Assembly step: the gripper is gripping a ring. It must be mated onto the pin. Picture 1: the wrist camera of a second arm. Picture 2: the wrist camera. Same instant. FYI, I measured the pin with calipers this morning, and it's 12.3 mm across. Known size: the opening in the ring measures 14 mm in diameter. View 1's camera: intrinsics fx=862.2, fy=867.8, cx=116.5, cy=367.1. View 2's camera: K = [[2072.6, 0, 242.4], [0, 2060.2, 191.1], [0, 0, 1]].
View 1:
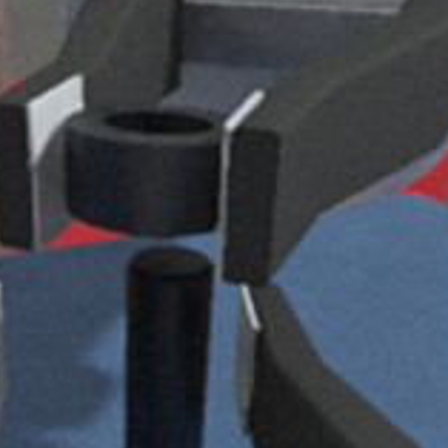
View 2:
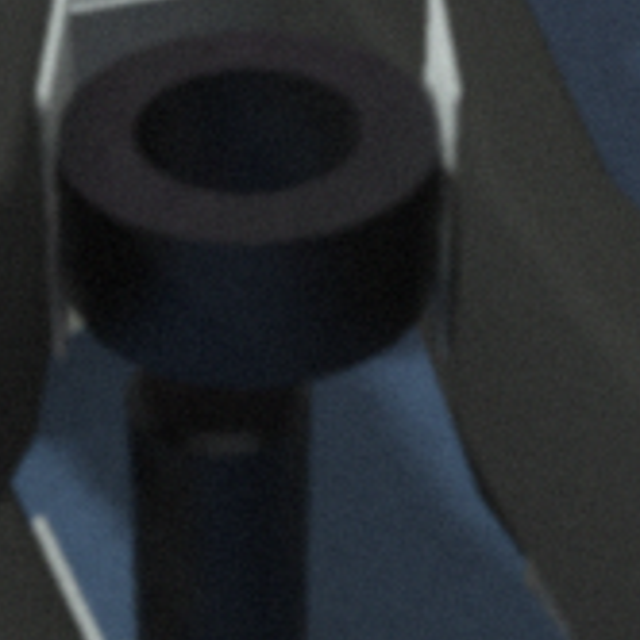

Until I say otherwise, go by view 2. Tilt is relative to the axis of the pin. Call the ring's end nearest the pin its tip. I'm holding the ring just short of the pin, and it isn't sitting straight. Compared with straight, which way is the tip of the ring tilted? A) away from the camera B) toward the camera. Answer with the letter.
A
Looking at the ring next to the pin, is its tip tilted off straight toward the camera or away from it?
Its tip is tilted off away from the camera.
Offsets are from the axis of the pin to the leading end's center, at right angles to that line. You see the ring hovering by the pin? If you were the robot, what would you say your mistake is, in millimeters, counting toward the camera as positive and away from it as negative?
-1.9 mm
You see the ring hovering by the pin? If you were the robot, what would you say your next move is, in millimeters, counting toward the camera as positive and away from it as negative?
+1.9 mm
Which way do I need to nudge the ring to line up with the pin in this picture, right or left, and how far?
Left, 2.1 mm
